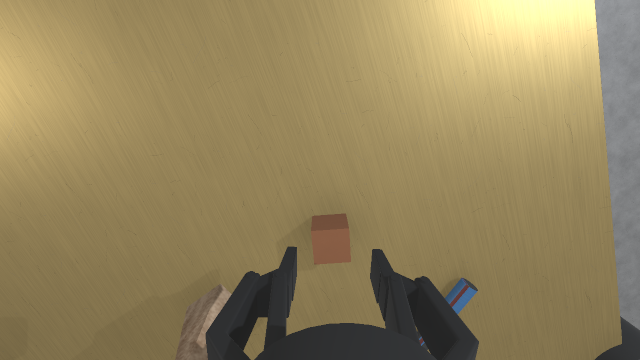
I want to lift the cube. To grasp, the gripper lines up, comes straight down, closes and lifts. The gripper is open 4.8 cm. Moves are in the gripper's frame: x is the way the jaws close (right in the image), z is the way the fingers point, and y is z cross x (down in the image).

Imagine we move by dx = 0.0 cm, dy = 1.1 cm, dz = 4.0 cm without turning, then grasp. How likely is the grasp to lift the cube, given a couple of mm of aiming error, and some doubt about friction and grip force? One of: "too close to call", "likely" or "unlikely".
too close to call

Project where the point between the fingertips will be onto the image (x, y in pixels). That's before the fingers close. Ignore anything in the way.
[331, 246]

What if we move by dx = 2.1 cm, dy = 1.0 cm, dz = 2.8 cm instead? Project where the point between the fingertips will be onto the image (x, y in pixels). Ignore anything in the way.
[359, 254]

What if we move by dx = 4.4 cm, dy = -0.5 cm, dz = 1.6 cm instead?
[397, 245]

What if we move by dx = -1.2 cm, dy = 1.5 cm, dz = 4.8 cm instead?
[316, 245]
